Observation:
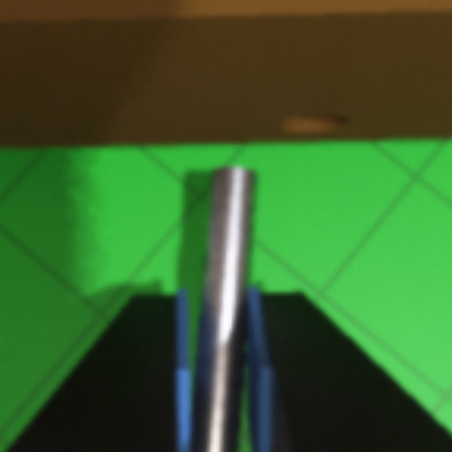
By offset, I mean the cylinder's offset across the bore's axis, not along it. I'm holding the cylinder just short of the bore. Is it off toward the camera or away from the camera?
It's off away from the camera.

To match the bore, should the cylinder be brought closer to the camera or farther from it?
Closer

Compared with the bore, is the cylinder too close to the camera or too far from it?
Too far

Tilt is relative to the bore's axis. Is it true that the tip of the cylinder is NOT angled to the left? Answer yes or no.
yes

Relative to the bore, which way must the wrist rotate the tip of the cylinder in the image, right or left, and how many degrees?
Left, 6 degrees

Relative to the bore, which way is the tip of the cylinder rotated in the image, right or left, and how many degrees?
Right, 6 degrees

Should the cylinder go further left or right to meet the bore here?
right

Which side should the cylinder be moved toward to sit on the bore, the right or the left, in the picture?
right
